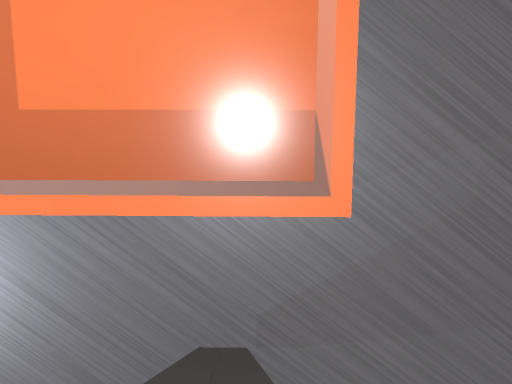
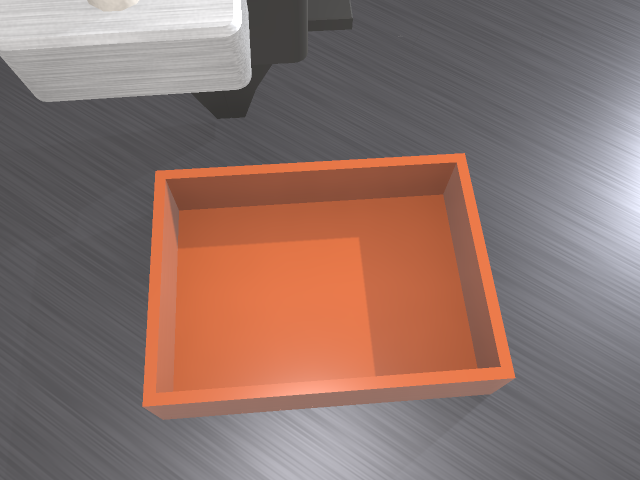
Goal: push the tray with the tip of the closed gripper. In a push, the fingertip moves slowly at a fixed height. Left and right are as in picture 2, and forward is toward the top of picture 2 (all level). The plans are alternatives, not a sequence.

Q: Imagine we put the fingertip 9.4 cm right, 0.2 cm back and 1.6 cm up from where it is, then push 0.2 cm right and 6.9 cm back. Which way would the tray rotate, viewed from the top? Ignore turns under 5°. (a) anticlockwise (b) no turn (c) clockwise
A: c

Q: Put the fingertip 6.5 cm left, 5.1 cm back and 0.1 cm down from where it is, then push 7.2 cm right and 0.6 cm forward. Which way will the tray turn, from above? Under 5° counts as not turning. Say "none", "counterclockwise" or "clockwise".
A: clockwise

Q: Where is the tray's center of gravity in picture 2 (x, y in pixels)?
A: [320, 285]

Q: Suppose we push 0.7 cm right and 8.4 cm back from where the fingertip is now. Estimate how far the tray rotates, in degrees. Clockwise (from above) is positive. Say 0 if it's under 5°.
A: -27

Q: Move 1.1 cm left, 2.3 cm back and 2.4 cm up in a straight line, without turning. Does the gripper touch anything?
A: No.

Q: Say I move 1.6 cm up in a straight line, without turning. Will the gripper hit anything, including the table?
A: No.

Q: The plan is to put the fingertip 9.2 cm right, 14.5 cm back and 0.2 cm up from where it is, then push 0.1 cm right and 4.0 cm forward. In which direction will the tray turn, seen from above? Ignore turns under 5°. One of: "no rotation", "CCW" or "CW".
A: CCW

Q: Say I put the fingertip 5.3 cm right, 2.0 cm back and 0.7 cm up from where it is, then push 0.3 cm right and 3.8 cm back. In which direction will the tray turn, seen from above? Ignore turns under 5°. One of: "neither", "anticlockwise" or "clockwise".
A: clockwise

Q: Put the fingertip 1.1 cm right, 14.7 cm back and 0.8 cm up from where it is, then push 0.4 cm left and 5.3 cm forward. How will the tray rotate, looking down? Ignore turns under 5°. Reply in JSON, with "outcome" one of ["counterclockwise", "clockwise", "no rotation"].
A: {"outcome": "clockwise"}

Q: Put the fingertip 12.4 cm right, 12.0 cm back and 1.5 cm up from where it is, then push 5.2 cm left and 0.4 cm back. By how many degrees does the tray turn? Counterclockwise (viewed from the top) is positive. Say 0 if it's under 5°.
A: -16

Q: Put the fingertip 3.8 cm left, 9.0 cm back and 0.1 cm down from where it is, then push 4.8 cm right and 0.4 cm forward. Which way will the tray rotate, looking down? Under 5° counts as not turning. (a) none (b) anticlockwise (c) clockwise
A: a

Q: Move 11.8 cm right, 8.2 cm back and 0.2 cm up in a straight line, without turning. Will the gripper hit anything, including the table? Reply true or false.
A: true

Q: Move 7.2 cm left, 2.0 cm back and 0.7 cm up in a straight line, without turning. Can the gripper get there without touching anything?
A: Yes.

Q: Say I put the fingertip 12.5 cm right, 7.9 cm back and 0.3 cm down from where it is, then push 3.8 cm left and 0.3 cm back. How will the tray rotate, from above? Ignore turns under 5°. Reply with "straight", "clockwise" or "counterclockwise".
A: straight
